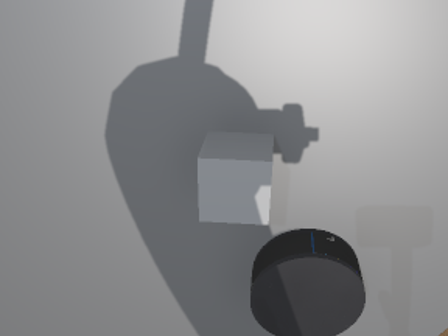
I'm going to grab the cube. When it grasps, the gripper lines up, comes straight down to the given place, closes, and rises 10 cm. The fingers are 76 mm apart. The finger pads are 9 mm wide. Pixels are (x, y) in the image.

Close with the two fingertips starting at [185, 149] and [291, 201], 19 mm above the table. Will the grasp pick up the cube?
Yes.
